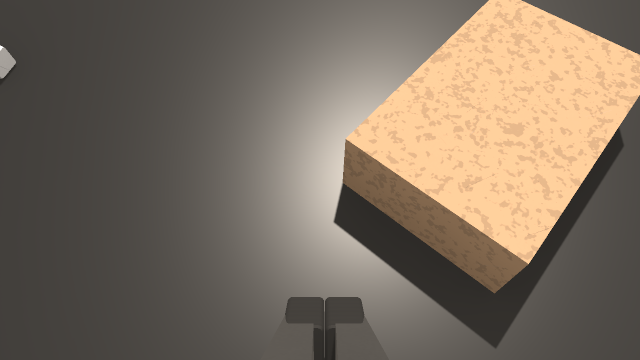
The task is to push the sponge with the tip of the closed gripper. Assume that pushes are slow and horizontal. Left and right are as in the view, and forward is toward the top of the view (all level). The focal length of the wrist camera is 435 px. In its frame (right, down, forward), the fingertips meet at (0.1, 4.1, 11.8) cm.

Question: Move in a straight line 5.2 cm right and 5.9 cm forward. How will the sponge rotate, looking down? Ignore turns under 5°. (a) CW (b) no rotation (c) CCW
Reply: b

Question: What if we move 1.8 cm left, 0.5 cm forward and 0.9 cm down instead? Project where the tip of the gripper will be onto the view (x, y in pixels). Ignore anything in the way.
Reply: (263, 317)

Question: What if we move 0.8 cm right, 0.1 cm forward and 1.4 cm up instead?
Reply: (355, 314)

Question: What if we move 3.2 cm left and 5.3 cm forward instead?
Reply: (227, 165)
